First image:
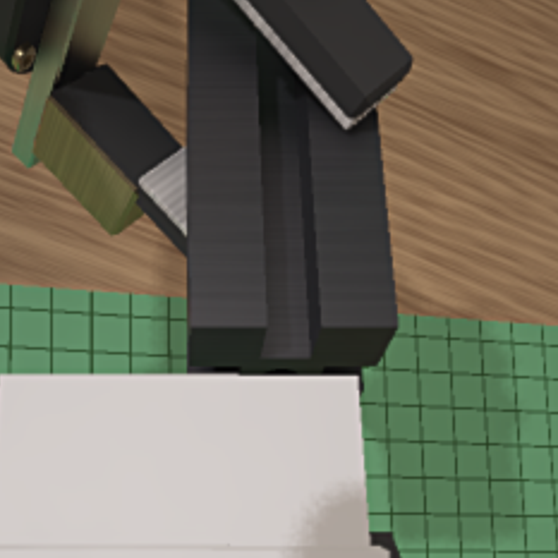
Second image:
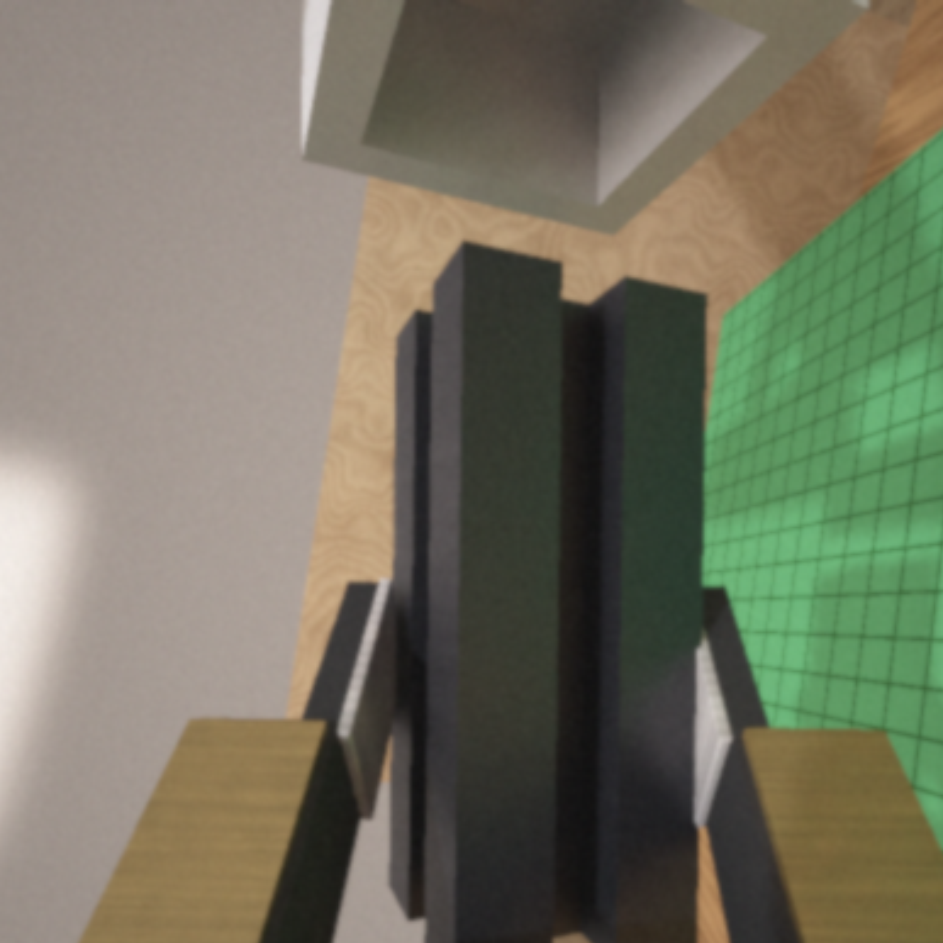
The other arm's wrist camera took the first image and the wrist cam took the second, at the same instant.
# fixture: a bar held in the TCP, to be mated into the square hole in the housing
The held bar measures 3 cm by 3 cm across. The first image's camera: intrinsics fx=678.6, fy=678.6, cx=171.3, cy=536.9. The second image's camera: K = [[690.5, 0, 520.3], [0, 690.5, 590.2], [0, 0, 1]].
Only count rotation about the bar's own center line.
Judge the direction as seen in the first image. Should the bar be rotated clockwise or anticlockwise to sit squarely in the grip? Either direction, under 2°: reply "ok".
clockwise
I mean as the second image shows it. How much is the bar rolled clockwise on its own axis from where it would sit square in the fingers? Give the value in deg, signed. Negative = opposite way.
24
